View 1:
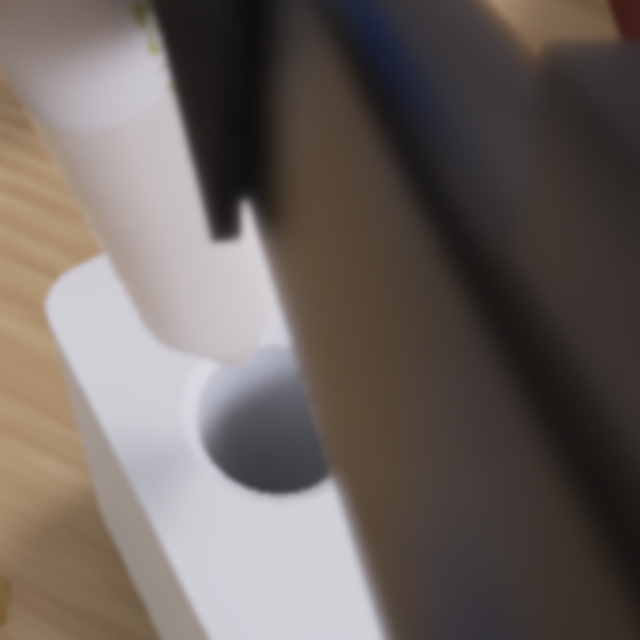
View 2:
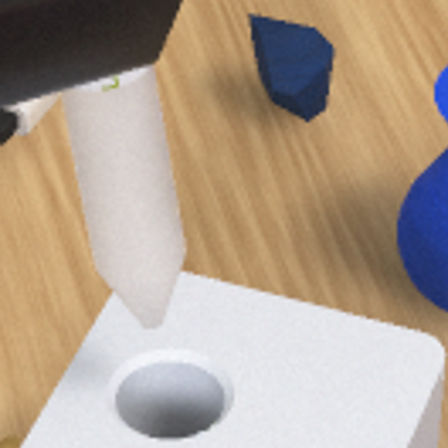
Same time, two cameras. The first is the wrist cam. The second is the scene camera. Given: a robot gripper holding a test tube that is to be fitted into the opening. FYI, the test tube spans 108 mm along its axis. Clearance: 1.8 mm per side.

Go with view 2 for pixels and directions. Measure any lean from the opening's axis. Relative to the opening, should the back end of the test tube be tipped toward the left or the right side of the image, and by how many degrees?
Toward the right side, 8 degrees
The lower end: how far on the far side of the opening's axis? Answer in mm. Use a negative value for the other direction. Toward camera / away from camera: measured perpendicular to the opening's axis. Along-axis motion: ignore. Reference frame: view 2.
2.5
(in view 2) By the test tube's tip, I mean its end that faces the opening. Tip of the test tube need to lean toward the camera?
No
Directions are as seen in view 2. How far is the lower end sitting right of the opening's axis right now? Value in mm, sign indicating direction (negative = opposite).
-3.0
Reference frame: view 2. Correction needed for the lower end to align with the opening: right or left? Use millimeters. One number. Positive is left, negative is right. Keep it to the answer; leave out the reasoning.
-3.0
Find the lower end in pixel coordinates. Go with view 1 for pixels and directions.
[236, 351]
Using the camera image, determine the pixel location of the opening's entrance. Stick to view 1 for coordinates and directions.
[274, 410]
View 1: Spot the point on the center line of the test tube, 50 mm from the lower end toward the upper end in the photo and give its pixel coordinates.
[112, 81]
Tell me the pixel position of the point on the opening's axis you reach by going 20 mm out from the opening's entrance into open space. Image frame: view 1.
[269, 321]
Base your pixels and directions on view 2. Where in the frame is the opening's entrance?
[170, 393]
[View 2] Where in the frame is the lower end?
[152, 322]
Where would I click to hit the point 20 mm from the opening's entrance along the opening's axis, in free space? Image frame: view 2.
[169, 311]
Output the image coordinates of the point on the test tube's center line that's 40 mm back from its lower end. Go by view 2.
[116, 132]
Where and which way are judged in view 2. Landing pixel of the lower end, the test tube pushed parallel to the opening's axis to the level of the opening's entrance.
[153, 383]
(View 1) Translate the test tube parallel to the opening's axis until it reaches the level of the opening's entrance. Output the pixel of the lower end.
[243, 416]
